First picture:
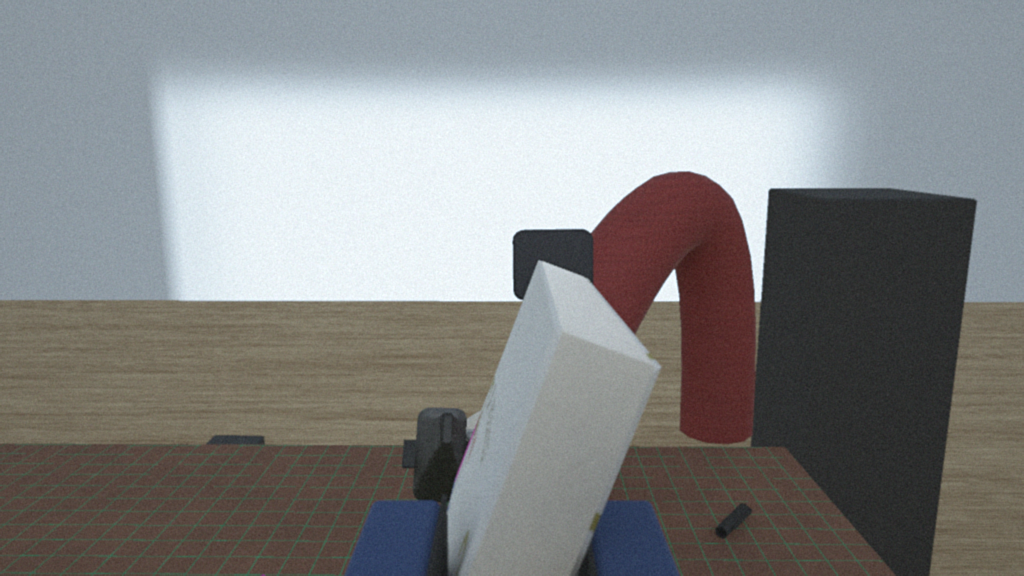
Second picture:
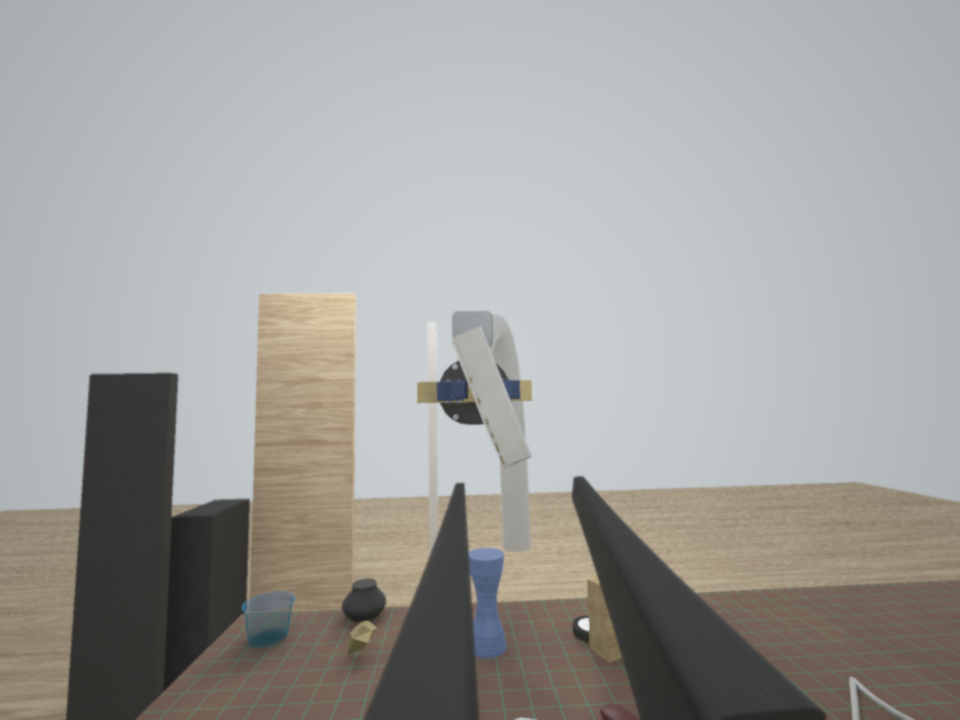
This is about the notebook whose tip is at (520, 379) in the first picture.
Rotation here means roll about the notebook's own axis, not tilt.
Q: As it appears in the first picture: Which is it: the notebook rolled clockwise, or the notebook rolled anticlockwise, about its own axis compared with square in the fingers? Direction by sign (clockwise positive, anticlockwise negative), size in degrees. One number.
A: 21
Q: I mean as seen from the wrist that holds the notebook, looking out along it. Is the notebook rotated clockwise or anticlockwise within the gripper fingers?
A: clockwise
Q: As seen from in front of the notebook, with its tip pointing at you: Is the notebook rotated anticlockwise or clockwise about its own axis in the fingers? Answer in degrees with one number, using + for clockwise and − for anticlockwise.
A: -21
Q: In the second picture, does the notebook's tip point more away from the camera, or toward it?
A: toward
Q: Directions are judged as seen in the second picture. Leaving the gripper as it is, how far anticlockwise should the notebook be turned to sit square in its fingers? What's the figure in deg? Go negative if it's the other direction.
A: -21
